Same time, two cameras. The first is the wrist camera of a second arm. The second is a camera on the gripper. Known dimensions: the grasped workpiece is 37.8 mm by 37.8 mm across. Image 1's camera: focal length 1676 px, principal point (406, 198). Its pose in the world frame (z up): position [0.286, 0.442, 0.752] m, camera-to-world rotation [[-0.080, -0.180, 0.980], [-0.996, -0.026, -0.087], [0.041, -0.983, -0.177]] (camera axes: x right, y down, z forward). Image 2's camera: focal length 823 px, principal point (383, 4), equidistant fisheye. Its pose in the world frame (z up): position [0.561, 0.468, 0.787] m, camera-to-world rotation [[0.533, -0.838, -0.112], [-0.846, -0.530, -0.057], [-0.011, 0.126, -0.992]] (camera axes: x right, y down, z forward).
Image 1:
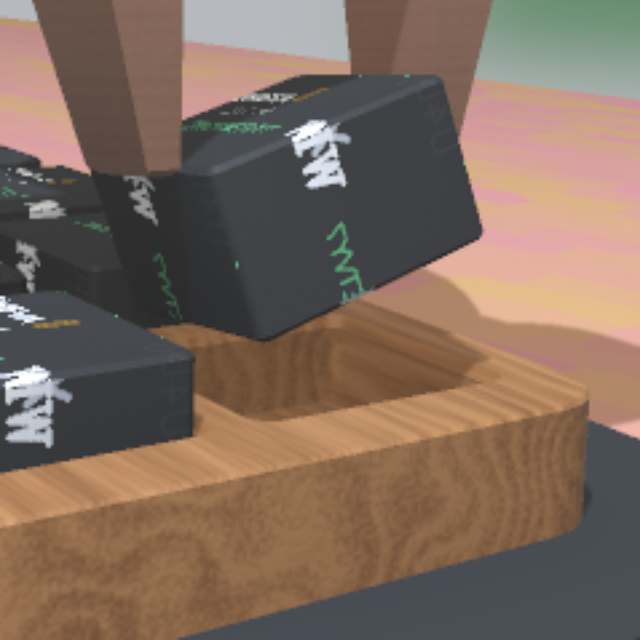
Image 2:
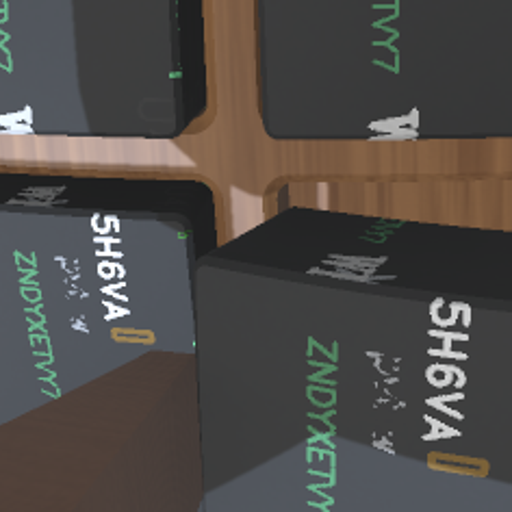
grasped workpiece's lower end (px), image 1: (307, 275)
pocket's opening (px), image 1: (304, 361)
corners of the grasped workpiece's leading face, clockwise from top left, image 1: (139, 310), (340, 219), (482, 238), (265, 343)
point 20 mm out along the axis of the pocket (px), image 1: (309, 224)
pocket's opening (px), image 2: (421, 315)
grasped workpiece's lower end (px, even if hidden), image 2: (424, 364)
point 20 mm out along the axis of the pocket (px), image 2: (427, 396)
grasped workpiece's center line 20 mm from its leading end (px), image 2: (374, 440)
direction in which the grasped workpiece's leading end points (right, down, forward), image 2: [0.30, 0.00, 0.95]
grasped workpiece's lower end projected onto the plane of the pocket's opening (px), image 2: (421, 316)
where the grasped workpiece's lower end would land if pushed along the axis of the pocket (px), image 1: (304, 361)

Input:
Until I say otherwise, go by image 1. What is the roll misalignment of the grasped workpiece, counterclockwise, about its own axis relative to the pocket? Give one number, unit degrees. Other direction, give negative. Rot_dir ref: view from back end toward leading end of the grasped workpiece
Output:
-2

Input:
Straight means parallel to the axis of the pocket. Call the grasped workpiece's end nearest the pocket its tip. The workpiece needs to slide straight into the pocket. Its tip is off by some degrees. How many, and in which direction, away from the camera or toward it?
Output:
4 degrees, away from the camera.

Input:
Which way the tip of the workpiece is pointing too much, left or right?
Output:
It points too much to the right.

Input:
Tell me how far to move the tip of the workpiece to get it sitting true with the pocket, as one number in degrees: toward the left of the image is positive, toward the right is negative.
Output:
18°

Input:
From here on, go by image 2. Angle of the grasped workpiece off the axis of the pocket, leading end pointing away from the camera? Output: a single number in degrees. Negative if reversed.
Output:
8
